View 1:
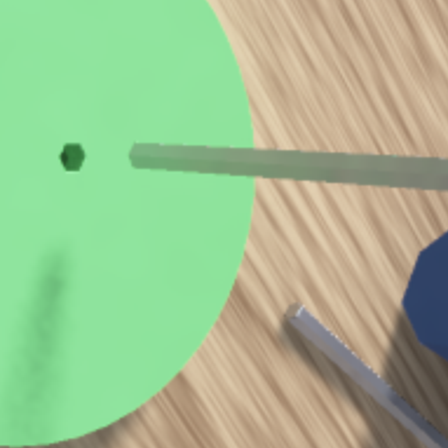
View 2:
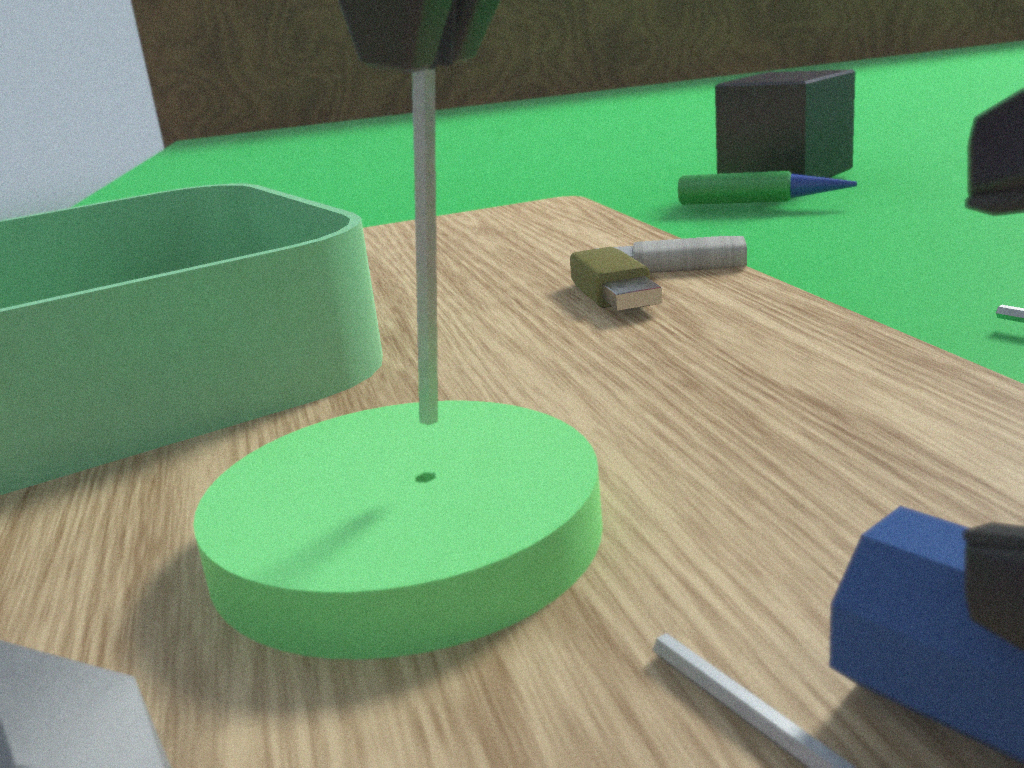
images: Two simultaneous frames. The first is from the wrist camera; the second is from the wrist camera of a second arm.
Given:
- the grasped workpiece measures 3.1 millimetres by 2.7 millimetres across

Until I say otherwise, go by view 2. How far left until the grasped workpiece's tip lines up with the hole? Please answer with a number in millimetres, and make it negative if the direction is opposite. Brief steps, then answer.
Leading end at (428, 420), hole at (425, 477)
Gap along the axis ≈ 9.6 mm
Pushed straight in, it lands at (436, 478)
Its miss has a component of 11.6 px right
Scale that way ≈ 6.56 px/mm
Offset = 11.6 / 6.56 = 1.8 mm
So: 1.8
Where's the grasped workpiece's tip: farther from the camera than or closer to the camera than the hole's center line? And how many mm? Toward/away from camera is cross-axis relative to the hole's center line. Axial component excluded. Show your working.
View 2: leading end at (428, 420), hole at (425, 477)
View 1: leading end at (137, 155), hole at (73, 157)
Let g be the gap along the axis, d the offset away from view 2's camera, and s the offset to the right in view 2
s ≈ 1.8 mm
In view 2 it looks 8.2 mm out along the axis: 0.9 g + 0.44 d = 8.2
In view 1 it looks 0.0 mm across the axis (down is positive): -0.89 d - 0.46 s = 0.0
Solving: g = 9.6 mm, d = -0.9 mm
So: closer, 0.9 mm
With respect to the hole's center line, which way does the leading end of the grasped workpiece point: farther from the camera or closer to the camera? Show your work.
If it were straight, the grasped workpiece would be seen about 67° from end-on
It's seen about 60° from end-on
Its back end leans 67 - 60 = 7° closer to the camera, so its leading end points farther from the camera
So: farther
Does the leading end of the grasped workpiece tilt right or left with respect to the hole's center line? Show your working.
Leading end at (428, 420)
30 mm back along its center line: (425, 228)
If it were straight, that would be at (400, 222)
The difference has a component of 24.0 px right
At about 7.35 px/mm, that's 24.0 / 7.35 = 3.3 mm
Its back end leans asin(3.3 / 30) = 6° that way, so its leading end points left
So: left
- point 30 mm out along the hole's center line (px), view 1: (250, 151)
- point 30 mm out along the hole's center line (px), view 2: (397, 289)
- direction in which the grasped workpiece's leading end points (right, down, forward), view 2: [-0.03, 0.88, 0.47]
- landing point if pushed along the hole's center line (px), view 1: (87, 157)
